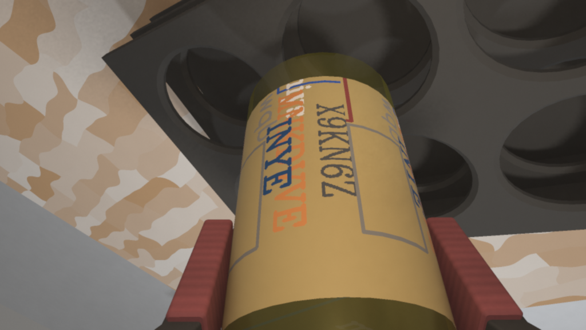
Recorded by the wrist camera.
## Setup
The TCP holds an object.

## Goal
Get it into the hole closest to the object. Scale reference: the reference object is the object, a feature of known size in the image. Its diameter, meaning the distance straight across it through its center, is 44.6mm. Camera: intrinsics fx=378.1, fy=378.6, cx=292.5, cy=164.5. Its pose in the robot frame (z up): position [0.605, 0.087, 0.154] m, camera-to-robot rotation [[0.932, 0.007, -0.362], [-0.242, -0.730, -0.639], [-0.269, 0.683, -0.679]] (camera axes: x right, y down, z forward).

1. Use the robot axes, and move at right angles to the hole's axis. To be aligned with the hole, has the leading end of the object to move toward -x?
no

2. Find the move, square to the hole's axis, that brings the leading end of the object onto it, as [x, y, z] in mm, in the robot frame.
[8.8, 7.2, 0.0]

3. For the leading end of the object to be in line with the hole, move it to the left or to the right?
right

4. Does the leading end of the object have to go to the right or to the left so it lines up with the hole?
right

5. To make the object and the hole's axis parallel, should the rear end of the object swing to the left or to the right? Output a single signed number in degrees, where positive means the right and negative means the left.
-16

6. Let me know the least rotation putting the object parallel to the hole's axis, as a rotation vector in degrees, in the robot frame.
[-7, -14, 0]

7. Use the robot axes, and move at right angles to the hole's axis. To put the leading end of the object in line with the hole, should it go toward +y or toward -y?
+y

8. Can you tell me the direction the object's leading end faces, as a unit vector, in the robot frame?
[-0.25, 0.12, -0.96]

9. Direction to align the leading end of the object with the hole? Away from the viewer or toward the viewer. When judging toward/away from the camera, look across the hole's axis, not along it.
toward
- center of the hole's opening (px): (352, 61)
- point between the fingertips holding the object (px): (328, 240)
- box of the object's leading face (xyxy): [255, 55, 383, 155]
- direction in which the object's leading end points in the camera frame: [0.00, -0.74, 0.67]
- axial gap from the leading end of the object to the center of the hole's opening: 17.1 mm
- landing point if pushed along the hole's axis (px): (330, 82)
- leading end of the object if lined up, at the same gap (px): (342, 90)
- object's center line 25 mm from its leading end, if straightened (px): (299, 164)
